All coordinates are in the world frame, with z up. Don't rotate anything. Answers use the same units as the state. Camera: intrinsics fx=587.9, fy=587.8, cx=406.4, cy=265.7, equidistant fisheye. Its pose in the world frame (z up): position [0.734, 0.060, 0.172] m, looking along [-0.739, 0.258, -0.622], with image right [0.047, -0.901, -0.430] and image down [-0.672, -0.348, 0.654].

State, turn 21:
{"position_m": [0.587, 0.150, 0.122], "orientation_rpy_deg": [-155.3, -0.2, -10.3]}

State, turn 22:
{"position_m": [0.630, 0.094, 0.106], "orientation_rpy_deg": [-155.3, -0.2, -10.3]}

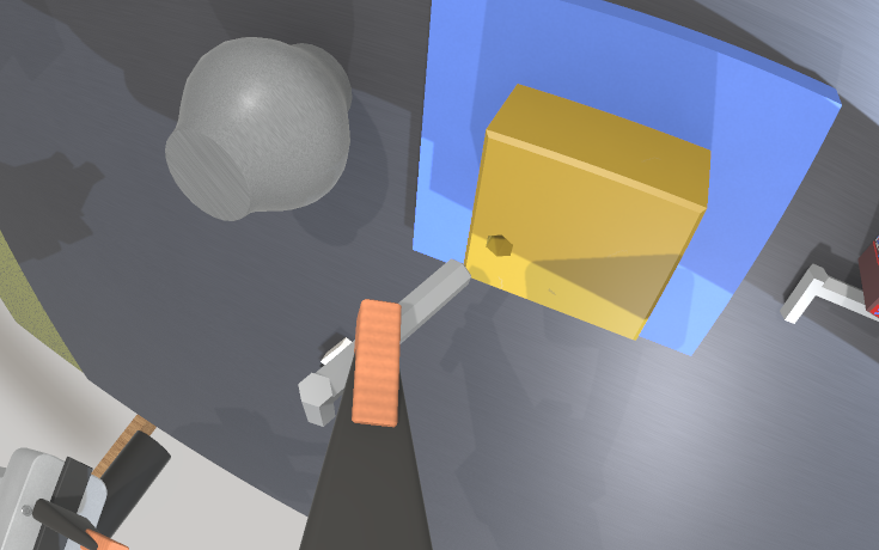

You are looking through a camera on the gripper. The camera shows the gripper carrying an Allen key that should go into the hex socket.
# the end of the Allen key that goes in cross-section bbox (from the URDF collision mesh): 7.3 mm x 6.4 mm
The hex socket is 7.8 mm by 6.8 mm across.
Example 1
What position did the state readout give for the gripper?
[0.630, 0.094, 0.106]

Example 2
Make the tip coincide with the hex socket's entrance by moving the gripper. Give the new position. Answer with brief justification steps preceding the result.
Now at [0.630, 0.094, 0.106]
Move by [-0.005, -0.004, -0.016]
x: 0.630 - 0.005 = 0.625
y: 0.094 - 0.004 = 0.090
z: 0.106 - 0.016 = 0.090
Answer: [0.625, 0.090, 0.090]

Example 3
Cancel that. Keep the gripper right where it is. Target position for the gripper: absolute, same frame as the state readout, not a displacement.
[0.630, 0.094, 0.106]

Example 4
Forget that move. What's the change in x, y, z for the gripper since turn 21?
[0.043, -0.056, -0.016]
